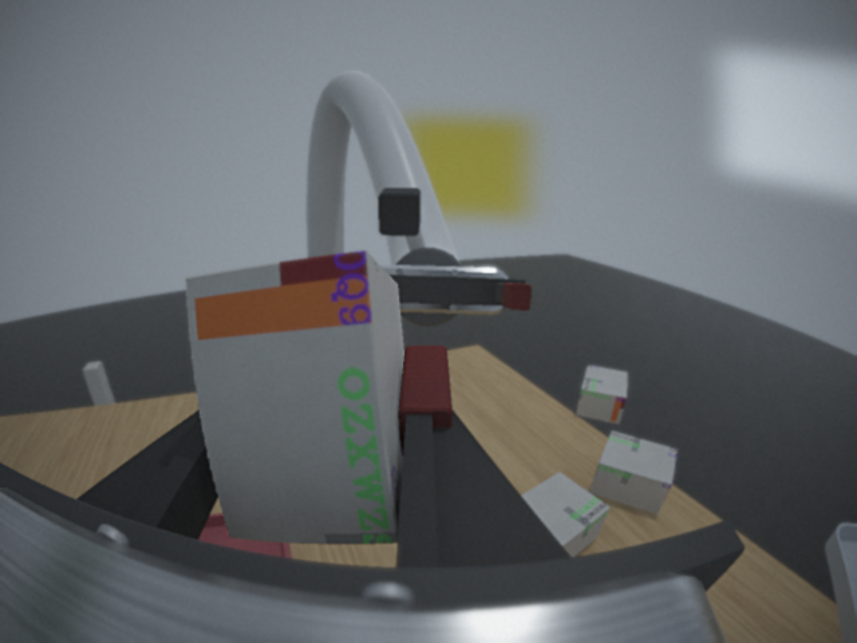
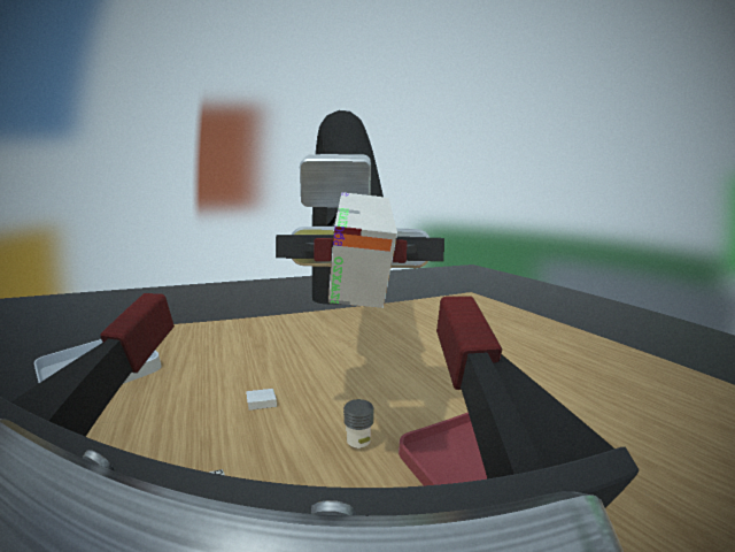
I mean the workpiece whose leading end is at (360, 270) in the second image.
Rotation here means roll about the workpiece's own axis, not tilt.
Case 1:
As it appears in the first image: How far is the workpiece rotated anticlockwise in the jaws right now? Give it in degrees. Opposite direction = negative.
6
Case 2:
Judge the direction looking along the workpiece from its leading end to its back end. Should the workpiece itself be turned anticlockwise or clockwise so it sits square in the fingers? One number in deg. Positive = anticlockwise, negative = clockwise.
6
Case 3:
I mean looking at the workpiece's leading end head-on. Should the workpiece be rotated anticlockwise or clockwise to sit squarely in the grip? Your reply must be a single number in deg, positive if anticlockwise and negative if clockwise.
6
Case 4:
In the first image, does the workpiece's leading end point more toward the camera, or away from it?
away
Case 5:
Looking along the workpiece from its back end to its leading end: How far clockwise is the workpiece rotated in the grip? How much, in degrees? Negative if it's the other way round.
-6
